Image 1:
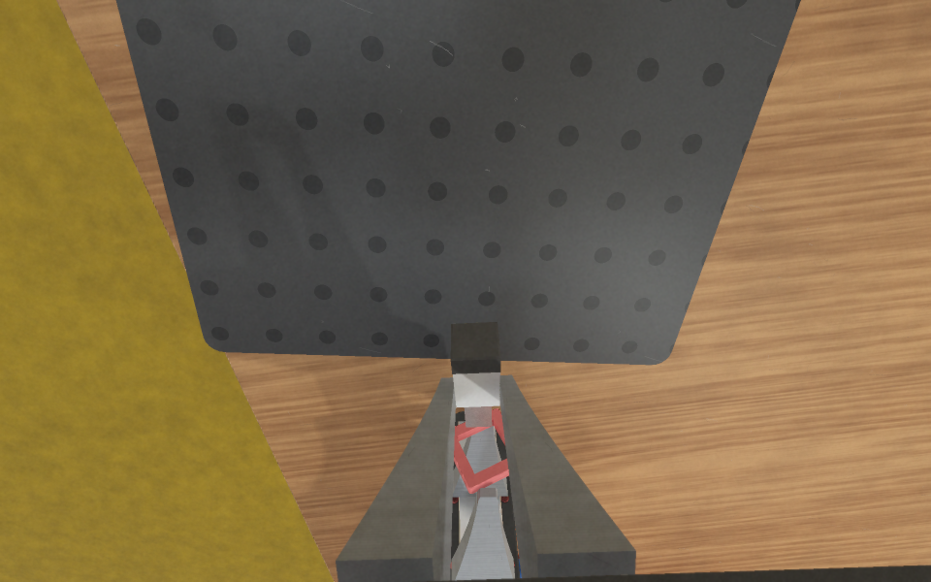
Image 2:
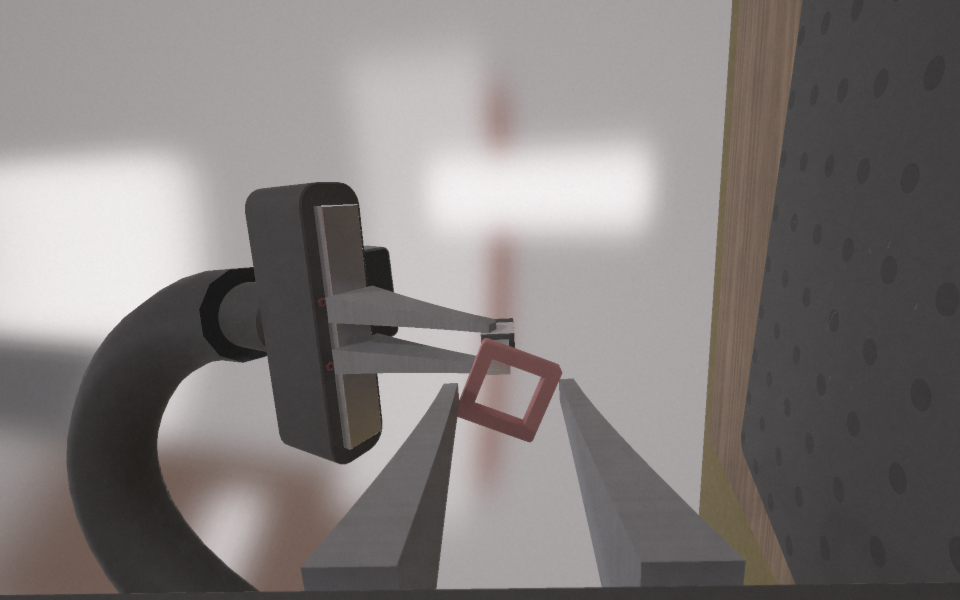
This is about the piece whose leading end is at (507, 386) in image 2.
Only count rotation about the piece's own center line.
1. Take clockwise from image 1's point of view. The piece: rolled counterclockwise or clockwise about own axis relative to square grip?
counterclockwise
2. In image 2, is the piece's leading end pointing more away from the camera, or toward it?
away
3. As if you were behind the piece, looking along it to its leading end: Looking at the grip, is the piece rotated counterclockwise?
no
